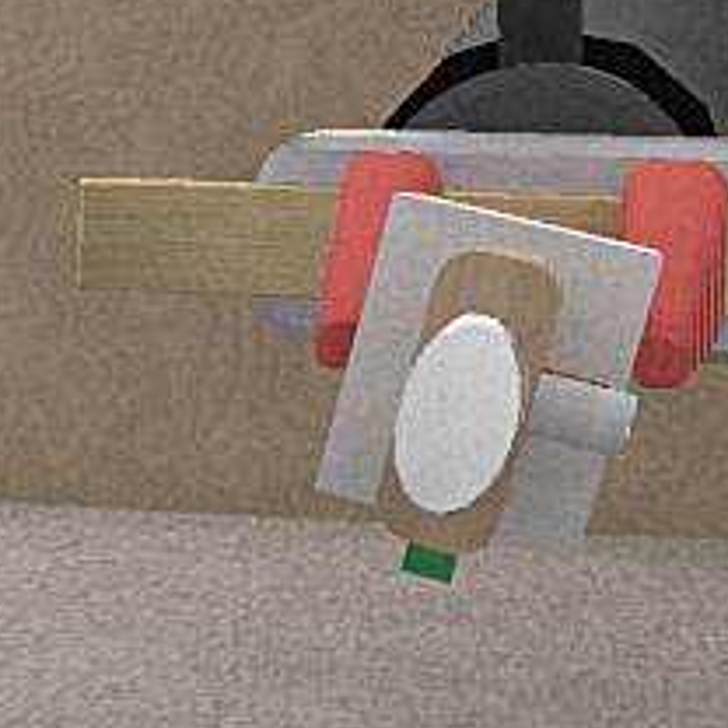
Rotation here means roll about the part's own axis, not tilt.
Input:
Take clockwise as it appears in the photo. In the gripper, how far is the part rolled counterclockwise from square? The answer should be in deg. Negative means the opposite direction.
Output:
-12

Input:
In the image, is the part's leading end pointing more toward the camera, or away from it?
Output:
toward
